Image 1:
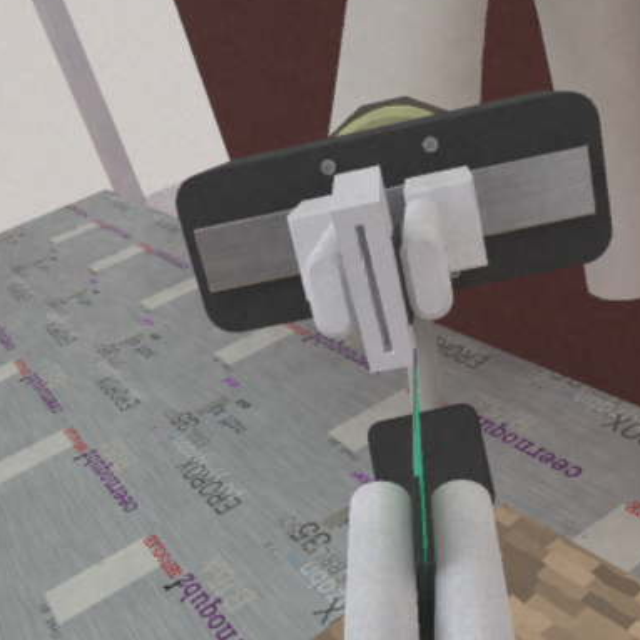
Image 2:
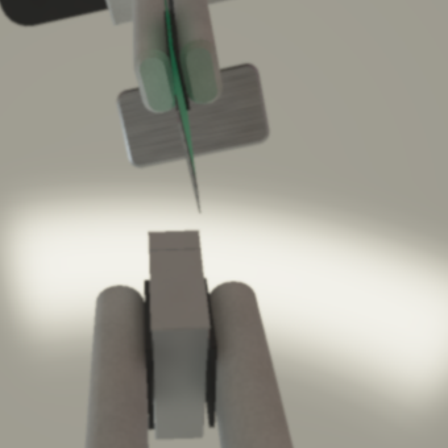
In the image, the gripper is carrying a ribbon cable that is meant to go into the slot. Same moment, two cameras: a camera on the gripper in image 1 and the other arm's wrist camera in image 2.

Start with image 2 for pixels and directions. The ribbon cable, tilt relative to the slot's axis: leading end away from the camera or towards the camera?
away

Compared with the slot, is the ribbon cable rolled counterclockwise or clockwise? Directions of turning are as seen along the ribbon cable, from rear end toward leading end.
clockwise

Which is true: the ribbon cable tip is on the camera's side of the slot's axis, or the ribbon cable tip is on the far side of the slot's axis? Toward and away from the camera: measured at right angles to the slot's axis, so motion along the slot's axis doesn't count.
camera's side

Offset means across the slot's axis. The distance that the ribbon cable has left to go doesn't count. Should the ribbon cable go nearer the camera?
No

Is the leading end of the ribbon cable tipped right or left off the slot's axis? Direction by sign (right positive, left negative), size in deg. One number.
1

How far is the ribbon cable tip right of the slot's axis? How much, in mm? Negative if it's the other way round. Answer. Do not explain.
6

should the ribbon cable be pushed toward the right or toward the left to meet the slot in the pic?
toward the left
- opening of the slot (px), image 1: (374, 292)
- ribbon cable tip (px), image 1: (413, 401)
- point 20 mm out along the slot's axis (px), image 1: (374, 335)
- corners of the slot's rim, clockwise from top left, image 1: (354, 226), (363, 225), (393, 352), (385, 353)
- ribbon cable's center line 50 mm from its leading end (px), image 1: (423, 589)
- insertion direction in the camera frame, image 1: [0.01, -0.55, 0.84]
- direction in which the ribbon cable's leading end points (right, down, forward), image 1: [0.02, -0.58, 0.81]
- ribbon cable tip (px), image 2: (189, 171)
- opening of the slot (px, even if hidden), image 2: (173, 293)
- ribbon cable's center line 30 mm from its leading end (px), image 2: (180, 93)
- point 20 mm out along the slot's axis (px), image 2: (169, 228)
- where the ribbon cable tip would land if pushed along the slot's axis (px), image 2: (198, 251)
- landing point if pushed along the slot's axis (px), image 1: (410, 340)

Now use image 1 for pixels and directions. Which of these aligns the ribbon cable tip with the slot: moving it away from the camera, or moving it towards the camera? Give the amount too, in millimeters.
towards, 12 mm

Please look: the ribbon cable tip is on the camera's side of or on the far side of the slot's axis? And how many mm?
far side, 12 mm
